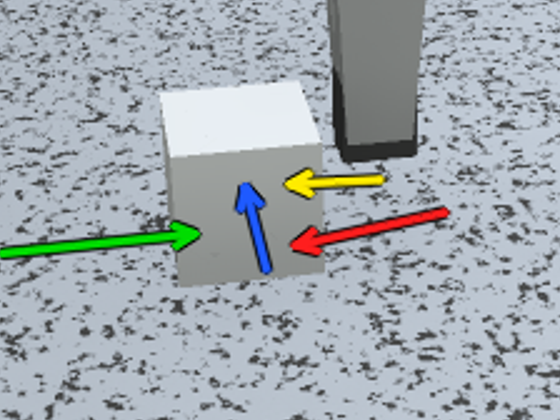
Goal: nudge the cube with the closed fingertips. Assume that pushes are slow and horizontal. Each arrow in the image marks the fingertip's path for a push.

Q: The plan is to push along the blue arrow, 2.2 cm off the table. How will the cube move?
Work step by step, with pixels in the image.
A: The push goes from [266, 269] to [245, 187].
In the image, it goes mostly up.
The center of mass is at [240, 181]. Projected to the push's height, it's at [239, 163].
The push's line passes through the center of mass.
Pushing up, through the center of mass, slides it with almost no turn.
Answer: It slides along with almost no turn.
